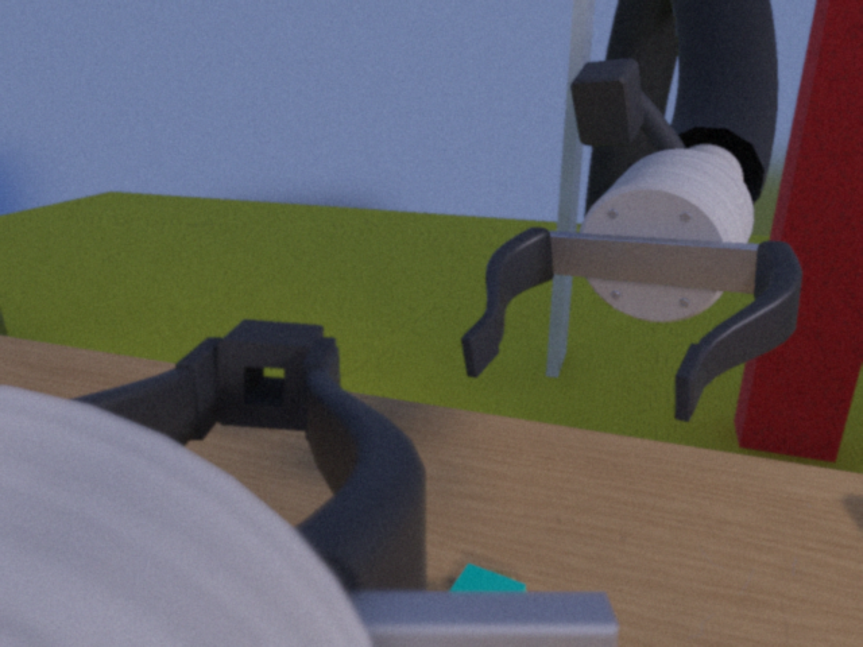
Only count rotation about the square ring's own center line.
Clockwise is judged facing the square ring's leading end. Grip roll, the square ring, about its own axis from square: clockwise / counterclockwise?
counterclockwise
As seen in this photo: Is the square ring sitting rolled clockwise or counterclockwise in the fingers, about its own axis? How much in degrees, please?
5 deg clockwise
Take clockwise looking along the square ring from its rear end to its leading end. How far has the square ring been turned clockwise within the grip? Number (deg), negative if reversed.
5
